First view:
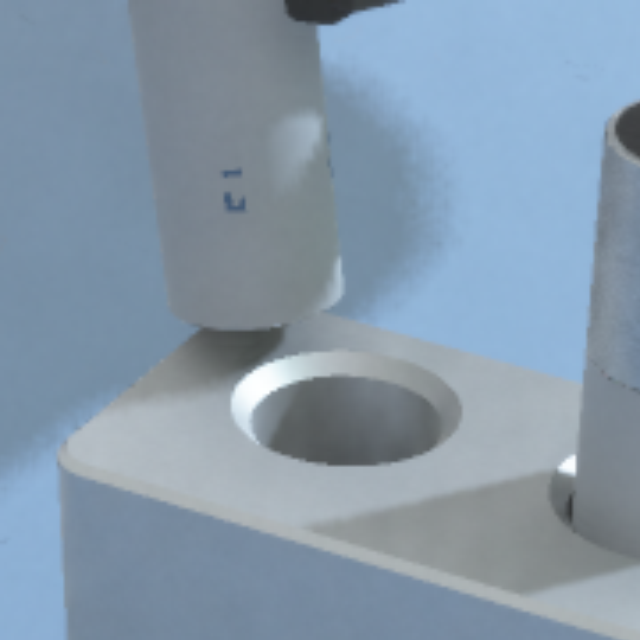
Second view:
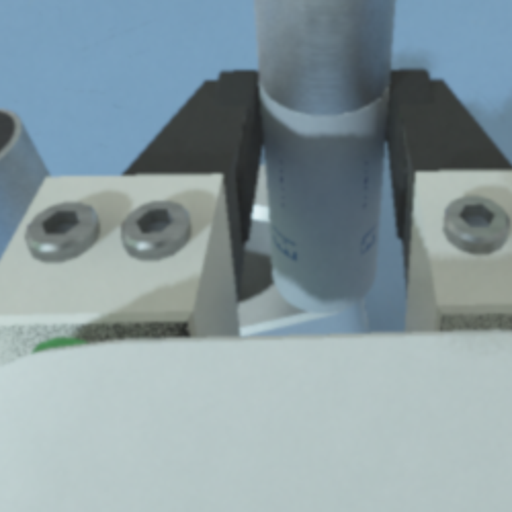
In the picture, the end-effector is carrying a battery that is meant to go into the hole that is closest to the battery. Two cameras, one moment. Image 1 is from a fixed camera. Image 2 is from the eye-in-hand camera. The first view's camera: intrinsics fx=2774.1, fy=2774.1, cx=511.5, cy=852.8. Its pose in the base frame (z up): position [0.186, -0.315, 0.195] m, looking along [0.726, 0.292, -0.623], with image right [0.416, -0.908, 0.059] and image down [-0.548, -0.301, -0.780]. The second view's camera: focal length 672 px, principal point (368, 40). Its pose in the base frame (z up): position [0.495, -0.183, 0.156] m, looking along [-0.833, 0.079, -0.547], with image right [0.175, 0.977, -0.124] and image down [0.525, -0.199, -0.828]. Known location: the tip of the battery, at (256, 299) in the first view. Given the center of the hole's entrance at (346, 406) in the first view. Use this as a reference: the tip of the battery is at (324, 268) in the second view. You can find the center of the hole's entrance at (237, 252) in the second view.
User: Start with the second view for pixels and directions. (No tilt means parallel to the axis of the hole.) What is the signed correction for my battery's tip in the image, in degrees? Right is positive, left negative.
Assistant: 8°

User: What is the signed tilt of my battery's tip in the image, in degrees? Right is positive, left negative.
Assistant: -8°

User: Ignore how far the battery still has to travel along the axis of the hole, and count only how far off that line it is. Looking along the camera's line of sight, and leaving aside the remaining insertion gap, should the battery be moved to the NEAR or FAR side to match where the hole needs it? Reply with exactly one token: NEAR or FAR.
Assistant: FAR

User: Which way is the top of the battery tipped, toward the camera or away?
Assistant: toward

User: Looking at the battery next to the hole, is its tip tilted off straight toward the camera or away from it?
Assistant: Its tip is tilted off away from the camera.

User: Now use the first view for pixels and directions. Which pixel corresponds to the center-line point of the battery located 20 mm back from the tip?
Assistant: (234, 110)

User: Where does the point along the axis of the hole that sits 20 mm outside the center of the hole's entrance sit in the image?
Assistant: (351, 223)

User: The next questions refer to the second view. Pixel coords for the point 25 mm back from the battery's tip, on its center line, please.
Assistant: (324, 167)

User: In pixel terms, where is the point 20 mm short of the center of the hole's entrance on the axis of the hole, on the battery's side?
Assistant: (210, 176)

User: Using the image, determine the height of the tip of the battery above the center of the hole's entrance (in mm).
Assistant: 2.8

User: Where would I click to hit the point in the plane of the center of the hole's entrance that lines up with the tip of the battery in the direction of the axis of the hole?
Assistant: (327, 278)

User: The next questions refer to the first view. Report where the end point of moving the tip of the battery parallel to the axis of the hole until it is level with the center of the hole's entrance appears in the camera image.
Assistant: (256, 324)

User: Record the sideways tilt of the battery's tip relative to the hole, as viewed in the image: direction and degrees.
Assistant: Right, 7°
